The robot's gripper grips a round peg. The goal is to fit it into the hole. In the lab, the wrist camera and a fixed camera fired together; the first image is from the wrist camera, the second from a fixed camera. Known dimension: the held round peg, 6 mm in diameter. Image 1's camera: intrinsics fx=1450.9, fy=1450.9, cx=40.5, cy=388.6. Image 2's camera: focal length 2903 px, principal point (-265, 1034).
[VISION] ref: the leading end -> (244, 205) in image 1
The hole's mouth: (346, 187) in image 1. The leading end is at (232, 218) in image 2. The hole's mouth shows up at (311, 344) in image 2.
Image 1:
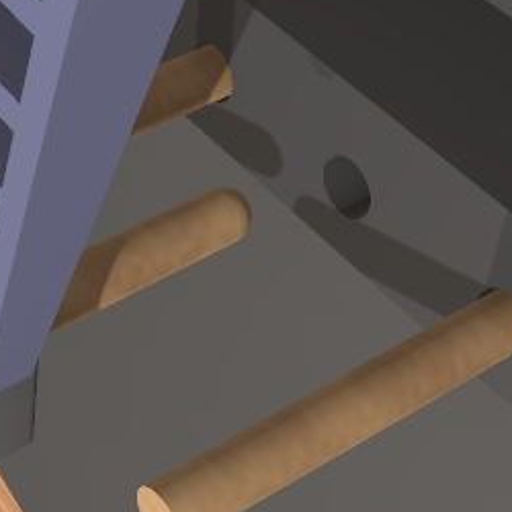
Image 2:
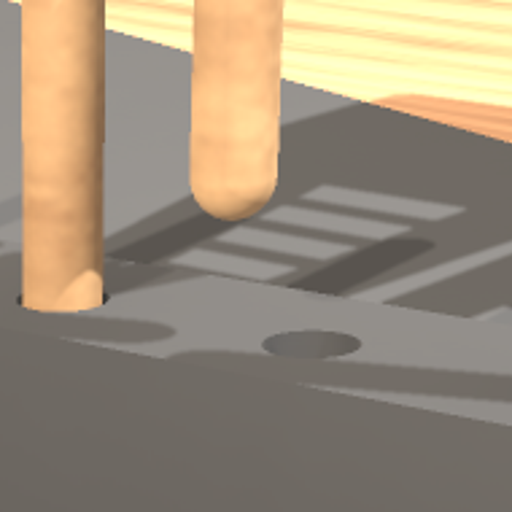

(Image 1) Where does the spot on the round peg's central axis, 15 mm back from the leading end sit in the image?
(126, 262)
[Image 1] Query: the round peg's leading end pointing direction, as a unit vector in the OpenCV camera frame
[0.83, -0.43, 0.36]
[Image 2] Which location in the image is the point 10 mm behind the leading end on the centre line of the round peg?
(236, 70)
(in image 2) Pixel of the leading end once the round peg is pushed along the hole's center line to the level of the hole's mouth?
(228, 340)
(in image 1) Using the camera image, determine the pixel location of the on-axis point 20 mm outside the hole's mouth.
(190, 264)
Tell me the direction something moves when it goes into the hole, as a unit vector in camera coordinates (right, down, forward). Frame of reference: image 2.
[0.05, 0.87, 0.48]
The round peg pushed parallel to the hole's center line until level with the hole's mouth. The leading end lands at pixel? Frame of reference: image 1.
(308, 174)
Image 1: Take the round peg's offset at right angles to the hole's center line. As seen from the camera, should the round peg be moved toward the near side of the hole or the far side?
near
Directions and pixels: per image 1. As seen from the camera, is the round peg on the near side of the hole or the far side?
far
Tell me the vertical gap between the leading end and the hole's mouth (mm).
8.6
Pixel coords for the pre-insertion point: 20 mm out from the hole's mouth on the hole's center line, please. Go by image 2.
(324, 50)
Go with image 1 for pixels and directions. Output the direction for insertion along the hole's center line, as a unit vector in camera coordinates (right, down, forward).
[0.83, -0.42, 0.36]
